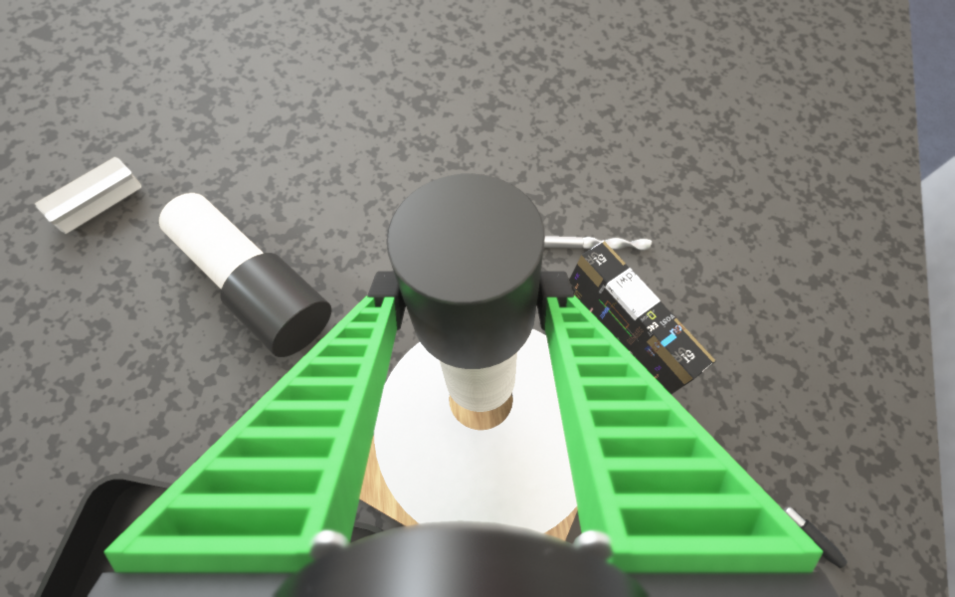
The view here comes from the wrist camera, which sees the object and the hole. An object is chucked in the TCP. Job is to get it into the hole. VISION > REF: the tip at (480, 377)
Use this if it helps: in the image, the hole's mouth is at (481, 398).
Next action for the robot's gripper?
It's lined up and straight, so slide it straight in.
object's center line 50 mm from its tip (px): (475, 330)
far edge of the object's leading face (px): (479, 345)
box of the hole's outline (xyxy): [449, 367, 513, 430]
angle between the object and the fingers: 58 degrees
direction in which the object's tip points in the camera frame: [0.04, 0.47, 0.88]
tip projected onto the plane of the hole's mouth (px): (480, 398)
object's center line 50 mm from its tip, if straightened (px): (479, 330)
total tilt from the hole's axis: 2 degrees
